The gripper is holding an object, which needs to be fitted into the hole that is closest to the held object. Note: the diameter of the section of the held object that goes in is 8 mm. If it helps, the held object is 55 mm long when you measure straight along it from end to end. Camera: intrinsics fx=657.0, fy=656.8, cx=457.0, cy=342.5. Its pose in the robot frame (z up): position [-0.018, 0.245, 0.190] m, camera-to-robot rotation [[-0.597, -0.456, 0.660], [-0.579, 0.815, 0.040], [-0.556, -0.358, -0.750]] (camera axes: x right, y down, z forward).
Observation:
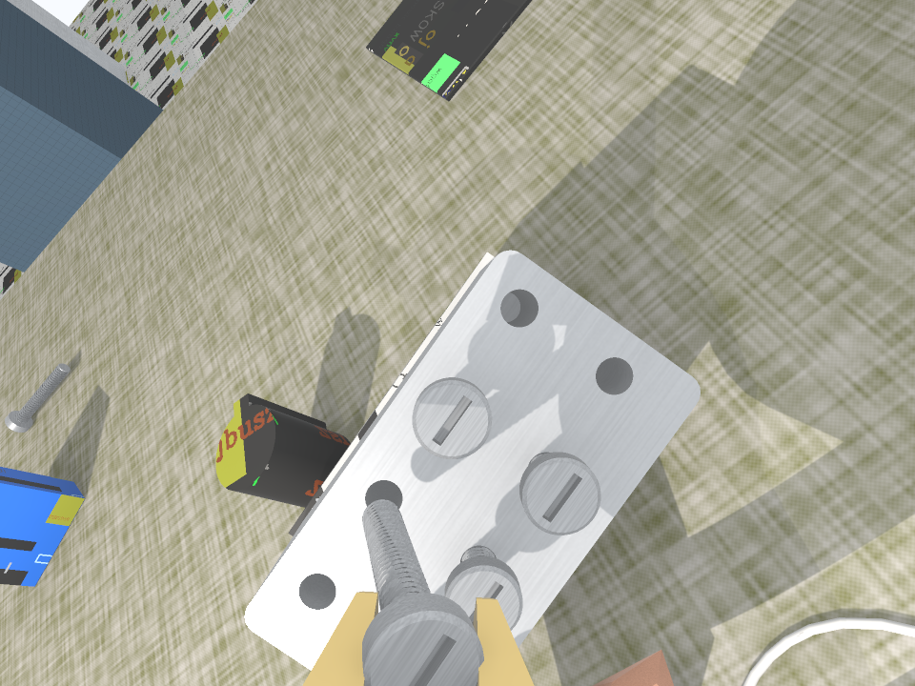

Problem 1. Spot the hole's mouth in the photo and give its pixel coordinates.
(383,498)

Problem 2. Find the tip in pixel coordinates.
(381,517)

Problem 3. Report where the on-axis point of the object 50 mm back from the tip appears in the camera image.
(420,652)

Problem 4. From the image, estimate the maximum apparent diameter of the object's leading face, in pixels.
38 px

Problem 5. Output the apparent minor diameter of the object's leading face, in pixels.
35 px

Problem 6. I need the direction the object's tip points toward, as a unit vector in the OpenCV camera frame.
[-0.21, -0.09, 0.97]

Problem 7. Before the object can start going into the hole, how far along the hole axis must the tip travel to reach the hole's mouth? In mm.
11.3 mm

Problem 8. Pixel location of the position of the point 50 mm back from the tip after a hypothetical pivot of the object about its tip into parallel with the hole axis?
(343,645)

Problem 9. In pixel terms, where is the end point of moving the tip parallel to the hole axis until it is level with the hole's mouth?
(386,500)

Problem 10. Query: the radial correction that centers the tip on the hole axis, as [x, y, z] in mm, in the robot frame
[0.5, -0.1, 0.5]

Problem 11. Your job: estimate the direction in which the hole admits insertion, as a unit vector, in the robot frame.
[0.70, 0.00, -0.72]

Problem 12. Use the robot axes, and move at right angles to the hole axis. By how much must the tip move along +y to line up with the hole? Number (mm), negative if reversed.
-0.1
